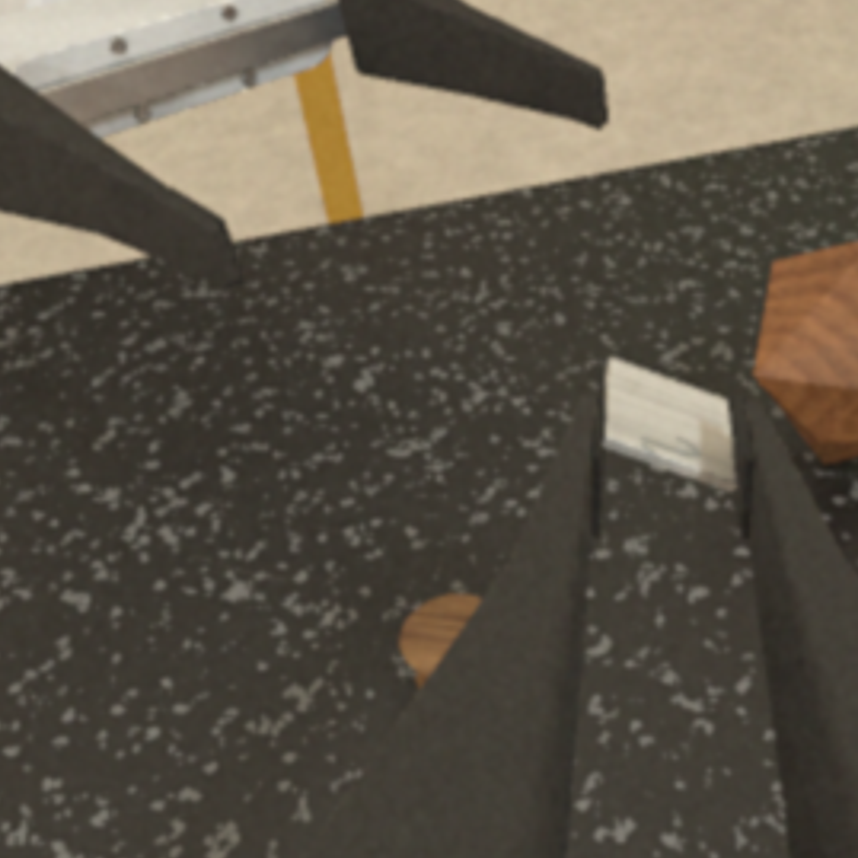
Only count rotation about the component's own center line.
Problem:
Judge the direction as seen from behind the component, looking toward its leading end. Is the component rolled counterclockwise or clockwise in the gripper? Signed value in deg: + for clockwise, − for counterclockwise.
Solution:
+21
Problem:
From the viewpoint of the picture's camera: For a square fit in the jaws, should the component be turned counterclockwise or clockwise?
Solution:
counterclockwise
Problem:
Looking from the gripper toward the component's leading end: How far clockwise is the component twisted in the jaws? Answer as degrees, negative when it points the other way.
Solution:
+21
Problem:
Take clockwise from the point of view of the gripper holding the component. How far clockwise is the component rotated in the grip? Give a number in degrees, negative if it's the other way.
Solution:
+21
